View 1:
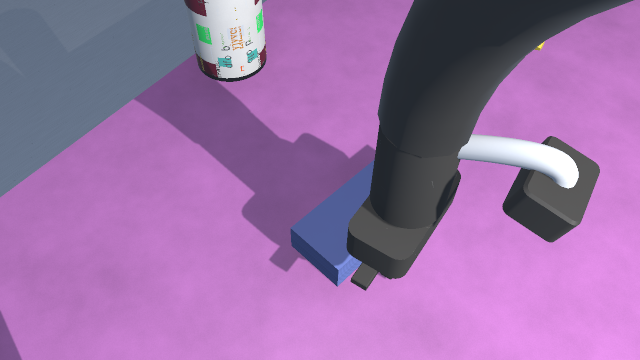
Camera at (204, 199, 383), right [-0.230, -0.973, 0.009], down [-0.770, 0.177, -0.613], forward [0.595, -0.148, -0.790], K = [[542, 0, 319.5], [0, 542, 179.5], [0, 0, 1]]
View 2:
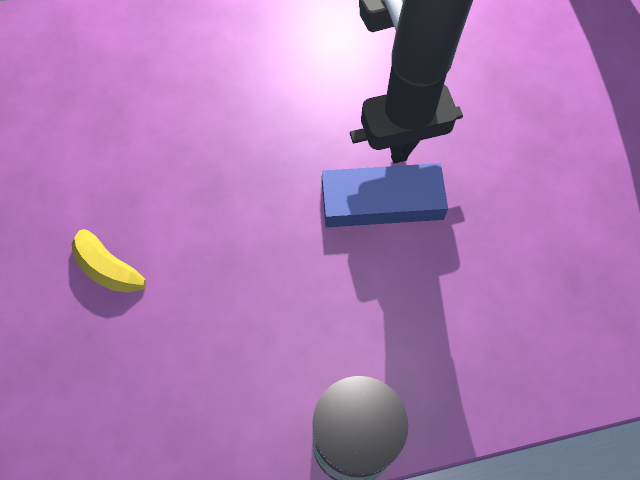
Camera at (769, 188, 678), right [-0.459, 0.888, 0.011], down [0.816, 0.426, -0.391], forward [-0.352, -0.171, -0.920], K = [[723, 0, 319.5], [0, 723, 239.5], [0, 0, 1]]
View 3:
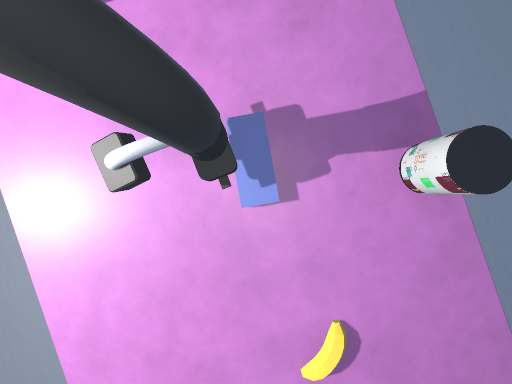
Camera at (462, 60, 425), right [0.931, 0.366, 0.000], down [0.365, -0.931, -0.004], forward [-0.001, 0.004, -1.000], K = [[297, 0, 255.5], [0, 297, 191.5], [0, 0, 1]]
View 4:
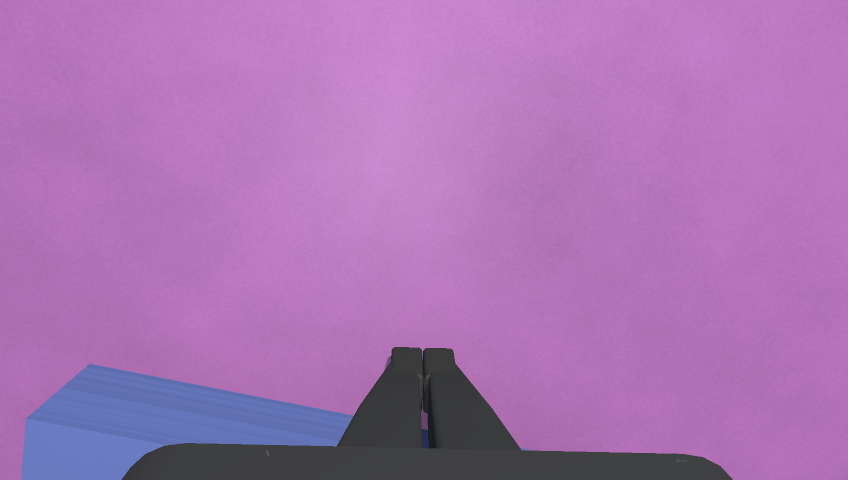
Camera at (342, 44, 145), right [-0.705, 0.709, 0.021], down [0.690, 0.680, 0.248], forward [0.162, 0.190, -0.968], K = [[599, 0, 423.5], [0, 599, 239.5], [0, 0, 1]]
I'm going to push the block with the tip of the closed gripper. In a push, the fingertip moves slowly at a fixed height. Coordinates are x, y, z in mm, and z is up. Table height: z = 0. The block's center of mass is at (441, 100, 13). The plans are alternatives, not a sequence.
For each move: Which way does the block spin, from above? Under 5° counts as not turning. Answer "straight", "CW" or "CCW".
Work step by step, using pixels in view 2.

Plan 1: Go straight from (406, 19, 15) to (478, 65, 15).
Center of mass: (383, 195)
Path: (328, 136) to (337, 209)
Looking along the push, its line passes 49 mm right of the center of mass.
Pushing on the right turns it counterclockwise.
Answer: CCW

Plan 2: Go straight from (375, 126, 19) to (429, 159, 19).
Center of mass: (383, 195)
Path: (433, 152) to (441, 207)
Looking along the push, its line passes 57 mm left of the center of mass.
Pushing on the left turns it clockwise.
Answer: CW

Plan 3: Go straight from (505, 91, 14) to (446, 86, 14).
Center of mass: (383, 195)
Path: (348, 242) to (369, 193)
Looking along the push, its line passes 14 mm left of the center of mass.
Pushing on the left turns it clockwise.
Answer: CW

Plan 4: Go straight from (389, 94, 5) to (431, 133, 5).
Center of mass: (383, 195)
Path: (399, 158) to (415, 205)
Looking along the push, its line passes 31 mm left of the center of mass.
Pushing on the left turns it clockwise.
Answer: CW

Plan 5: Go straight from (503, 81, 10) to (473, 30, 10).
Center of mass: (383, 195)
Path: (339, 237) to (308, 192)
Looking along the push, its line passes 63 mm left of the center of mass.
Pushing on the left turns it clockwise.
Answer: CW
